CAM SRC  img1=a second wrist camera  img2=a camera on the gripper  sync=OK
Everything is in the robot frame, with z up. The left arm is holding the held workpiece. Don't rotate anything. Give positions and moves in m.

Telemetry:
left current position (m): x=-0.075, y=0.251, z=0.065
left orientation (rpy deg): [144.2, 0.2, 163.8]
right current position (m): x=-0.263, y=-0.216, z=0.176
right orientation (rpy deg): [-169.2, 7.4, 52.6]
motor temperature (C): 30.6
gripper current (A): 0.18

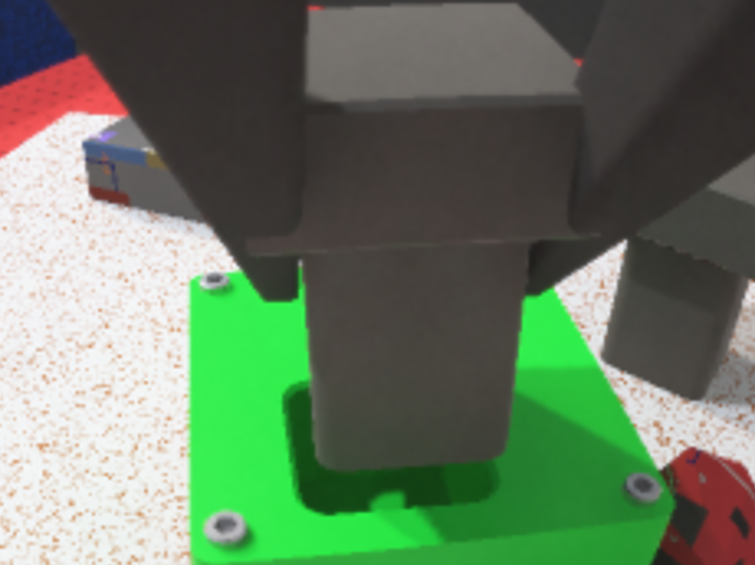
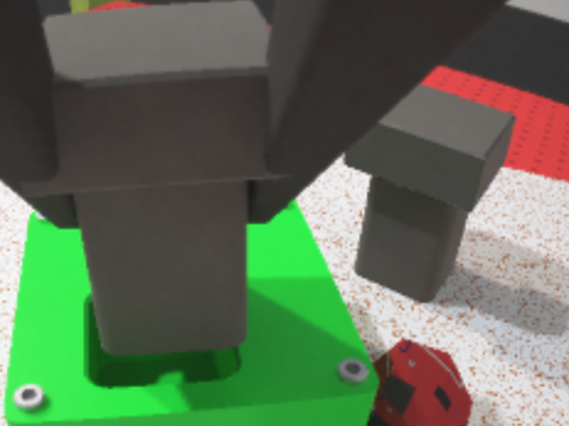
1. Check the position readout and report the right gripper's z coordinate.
0.176
